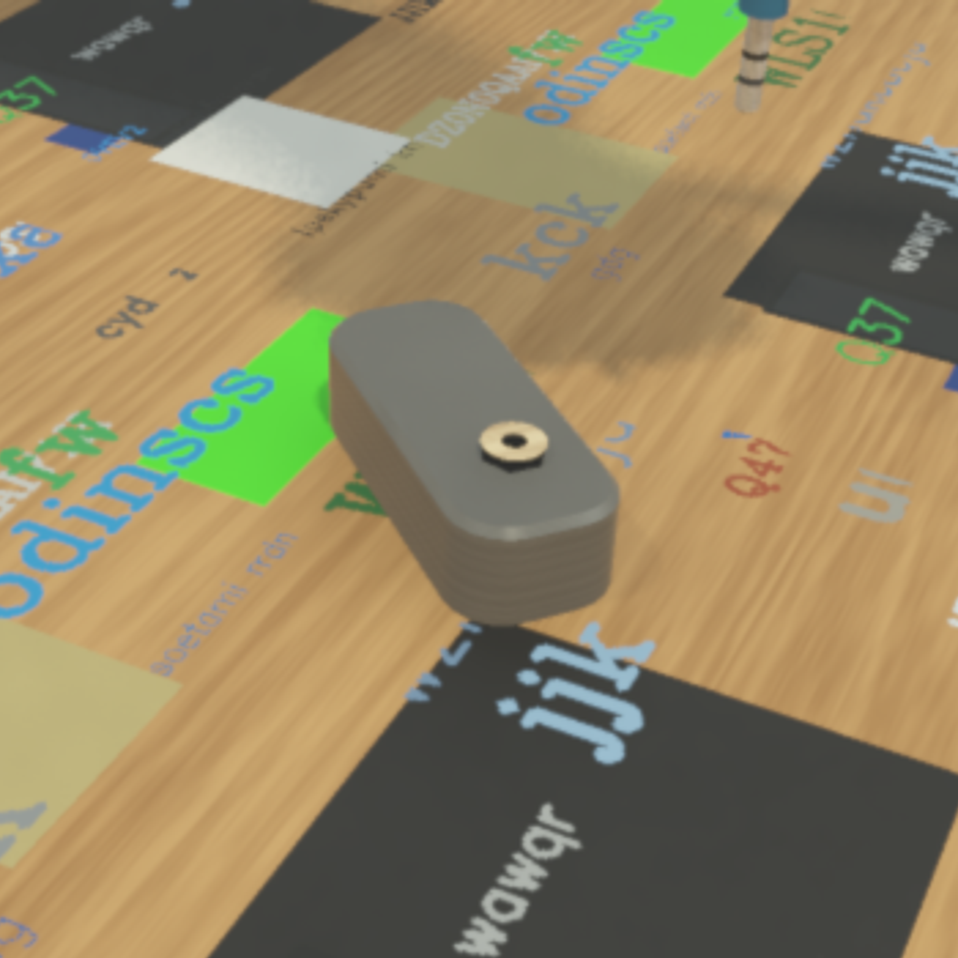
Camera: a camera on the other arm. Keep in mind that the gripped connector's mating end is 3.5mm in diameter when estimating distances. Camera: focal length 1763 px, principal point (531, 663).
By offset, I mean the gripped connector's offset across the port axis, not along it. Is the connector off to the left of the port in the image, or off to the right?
It's off to the right.

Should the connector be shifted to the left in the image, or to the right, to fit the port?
It should be shifted to the left.

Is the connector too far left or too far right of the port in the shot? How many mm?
Right, 27 mm

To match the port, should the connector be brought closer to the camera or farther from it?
Closer
